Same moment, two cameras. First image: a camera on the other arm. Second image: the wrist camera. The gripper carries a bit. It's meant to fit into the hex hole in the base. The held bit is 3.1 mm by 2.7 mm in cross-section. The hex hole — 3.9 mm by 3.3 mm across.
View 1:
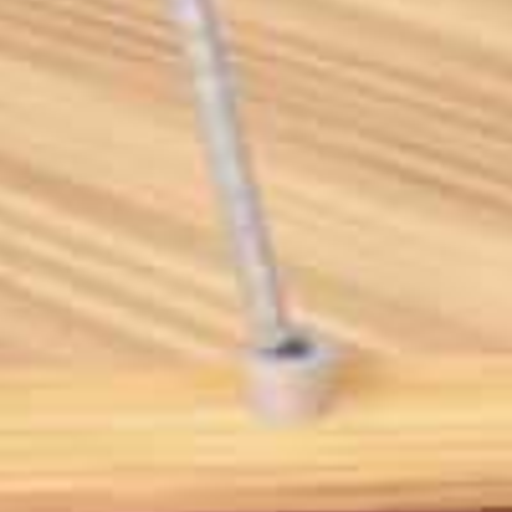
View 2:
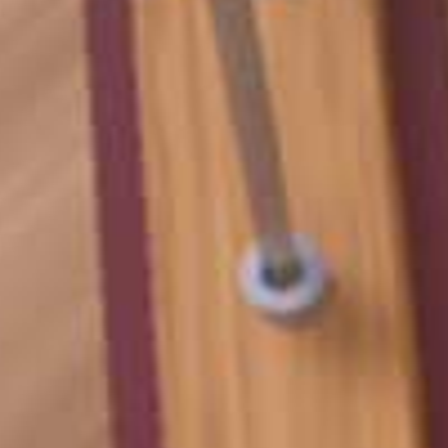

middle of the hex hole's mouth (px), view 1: [290, 348]
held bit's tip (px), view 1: [273, 342]
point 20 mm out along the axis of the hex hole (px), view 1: [297, 93]
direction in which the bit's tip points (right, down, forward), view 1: [0.24, 0.95, 0.20]
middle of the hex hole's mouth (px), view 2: [281, 271]
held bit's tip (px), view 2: [278, 254]
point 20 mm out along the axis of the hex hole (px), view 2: [215, 172]
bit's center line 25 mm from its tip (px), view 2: [238, 45]
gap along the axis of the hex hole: 0.5 mm
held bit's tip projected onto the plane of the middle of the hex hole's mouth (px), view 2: [280, 256]
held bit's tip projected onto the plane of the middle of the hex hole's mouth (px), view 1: [273, 348]

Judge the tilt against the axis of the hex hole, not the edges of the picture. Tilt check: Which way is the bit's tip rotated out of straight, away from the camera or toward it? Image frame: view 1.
The tip is rotated 5.8° toward the camera.

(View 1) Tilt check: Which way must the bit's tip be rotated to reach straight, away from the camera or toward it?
The tip must be rotated 5.8° away from the camera.

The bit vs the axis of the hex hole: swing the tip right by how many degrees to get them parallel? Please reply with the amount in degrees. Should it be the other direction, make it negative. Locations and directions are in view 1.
-14.5

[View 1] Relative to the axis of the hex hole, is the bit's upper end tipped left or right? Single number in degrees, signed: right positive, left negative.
-14.5

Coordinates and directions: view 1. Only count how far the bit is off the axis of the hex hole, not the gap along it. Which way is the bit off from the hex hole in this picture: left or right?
left

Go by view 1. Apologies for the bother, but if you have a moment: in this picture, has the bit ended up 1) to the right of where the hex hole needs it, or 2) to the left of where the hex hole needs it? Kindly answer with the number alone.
2

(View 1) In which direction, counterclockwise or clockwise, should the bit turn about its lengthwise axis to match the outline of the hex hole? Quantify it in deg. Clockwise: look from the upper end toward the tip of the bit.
Hard to tell from this view: somewhere between 5.0° counterclockwise and 34.0° counterclockwise. I'd look again from closer, or from another side.

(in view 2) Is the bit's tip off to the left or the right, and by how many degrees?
The left, 5.1°
